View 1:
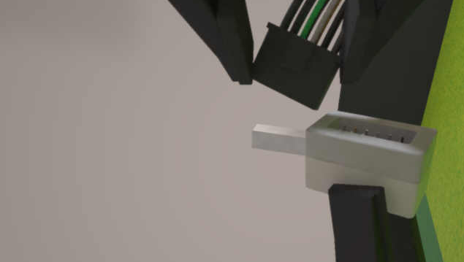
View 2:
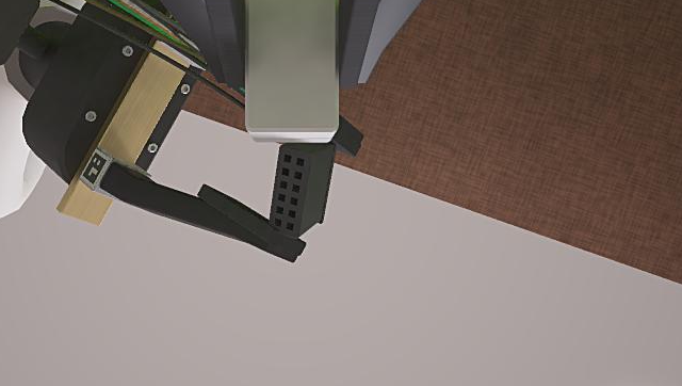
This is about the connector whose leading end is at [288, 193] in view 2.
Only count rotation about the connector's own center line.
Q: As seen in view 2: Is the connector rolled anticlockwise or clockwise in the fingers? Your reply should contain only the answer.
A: Anticlockwise
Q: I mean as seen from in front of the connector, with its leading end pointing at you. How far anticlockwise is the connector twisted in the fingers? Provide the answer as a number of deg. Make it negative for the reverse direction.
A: 12
